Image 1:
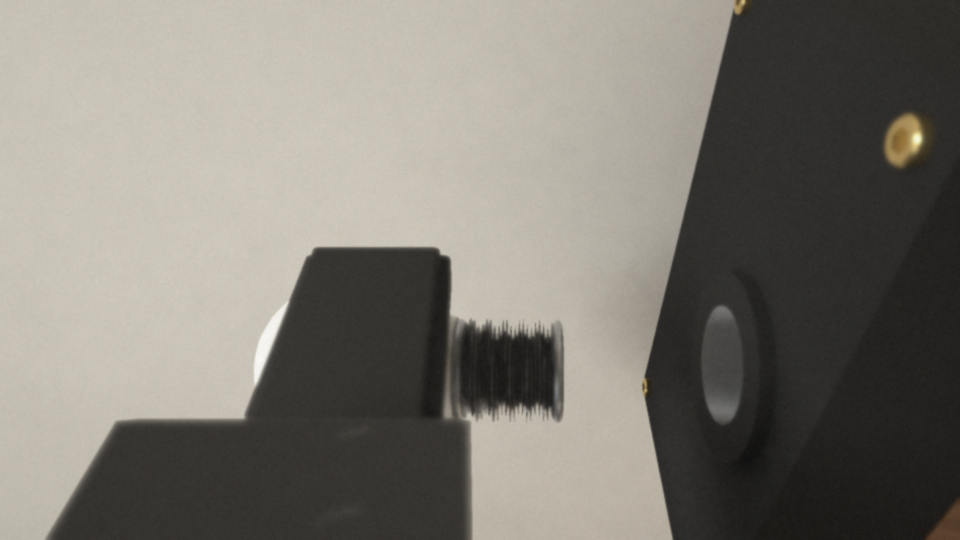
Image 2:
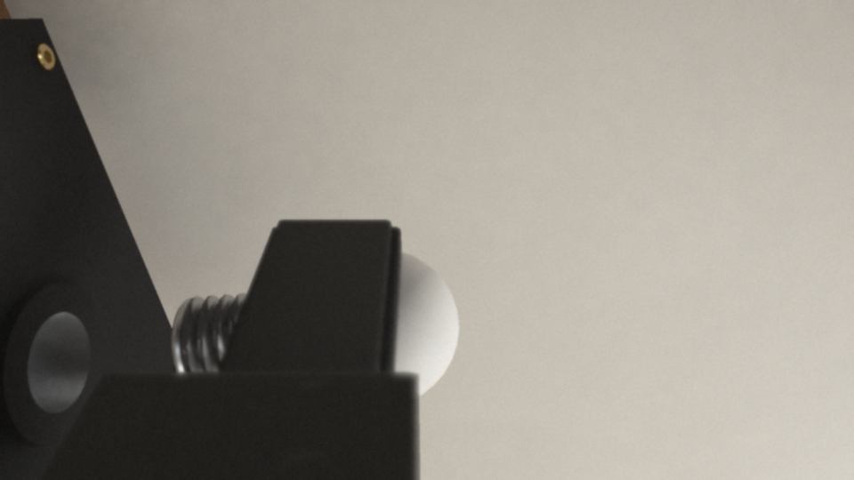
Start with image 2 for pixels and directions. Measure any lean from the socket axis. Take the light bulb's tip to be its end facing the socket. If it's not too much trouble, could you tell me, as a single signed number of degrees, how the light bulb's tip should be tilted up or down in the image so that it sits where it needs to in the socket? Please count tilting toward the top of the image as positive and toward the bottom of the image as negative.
+2°

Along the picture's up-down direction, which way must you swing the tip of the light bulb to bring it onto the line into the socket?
Upward

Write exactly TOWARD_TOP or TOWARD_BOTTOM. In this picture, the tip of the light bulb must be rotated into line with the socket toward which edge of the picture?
TOWARD_TOP

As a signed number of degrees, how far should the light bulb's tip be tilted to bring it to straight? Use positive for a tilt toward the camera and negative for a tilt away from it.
+2°

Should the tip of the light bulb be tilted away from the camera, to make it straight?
No

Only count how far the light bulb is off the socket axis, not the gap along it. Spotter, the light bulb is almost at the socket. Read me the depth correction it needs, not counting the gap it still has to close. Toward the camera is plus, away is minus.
-2.4 mm

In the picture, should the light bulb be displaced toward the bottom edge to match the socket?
Yes
